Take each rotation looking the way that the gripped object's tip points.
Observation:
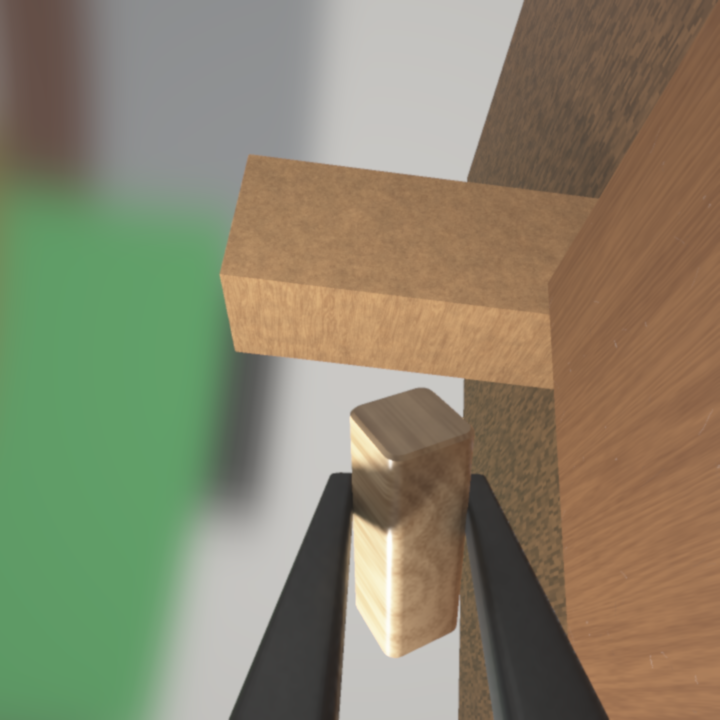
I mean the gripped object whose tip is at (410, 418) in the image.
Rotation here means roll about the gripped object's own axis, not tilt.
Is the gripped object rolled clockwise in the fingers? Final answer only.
yes
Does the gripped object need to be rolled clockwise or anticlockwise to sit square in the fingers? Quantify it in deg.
anticlockwise, 29°
